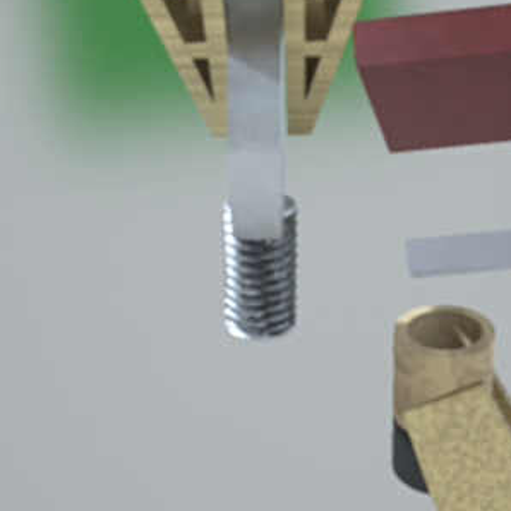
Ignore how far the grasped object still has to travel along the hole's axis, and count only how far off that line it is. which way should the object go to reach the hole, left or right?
right

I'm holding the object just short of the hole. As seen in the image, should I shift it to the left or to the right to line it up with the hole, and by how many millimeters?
To the right, 26 mm

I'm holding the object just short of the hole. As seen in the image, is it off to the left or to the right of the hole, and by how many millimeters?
To the left, 26 mm

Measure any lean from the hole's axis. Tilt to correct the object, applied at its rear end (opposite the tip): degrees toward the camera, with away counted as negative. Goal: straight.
2°

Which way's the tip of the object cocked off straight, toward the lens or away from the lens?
Toward

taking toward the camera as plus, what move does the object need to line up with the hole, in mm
-3 mm

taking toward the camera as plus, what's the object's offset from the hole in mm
+3 mm

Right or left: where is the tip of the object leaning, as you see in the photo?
left

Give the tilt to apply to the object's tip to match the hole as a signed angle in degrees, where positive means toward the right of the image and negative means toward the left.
+2°
